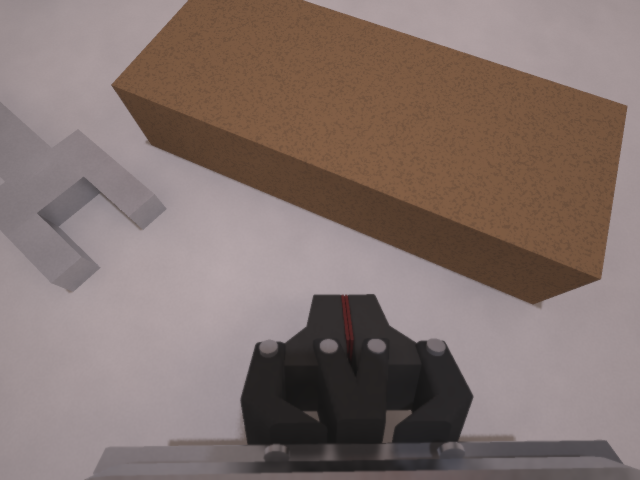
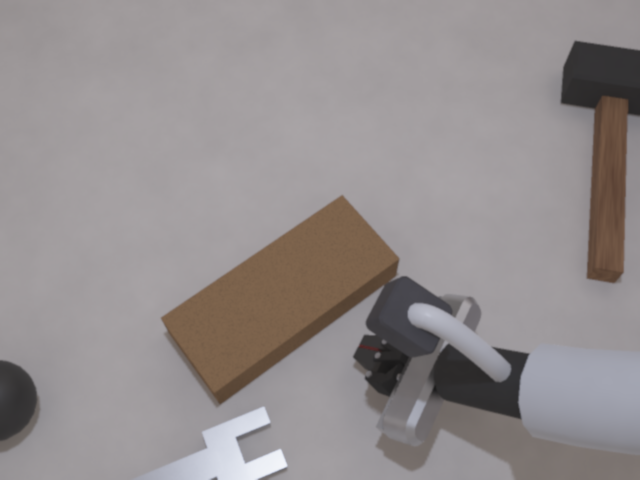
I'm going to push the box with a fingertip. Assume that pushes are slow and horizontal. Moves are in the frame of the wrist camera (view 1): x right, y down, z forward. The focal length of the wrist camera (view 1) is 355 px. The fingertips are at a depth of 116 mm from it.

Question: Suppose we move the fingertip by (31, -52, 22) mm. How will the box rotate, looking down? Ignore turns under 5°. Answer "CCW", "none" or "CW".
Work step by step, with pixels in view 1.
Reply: The push goes from (343, 316) to (418, 171).
In view 1, it goes mostly up.
The center of mass is at (363, 127). Projected to the push's height, it's at (362, 131).
The push's line passes right of the center of mass.
Pushing up, right of the center of mass, turns it counterclockwise.
Answer: CCW

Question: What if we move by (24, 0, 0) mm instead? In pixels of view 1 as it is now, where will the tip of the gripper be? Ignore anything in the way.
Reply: (416, 316)

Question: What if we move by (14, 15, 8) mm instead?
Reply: (383, 355)
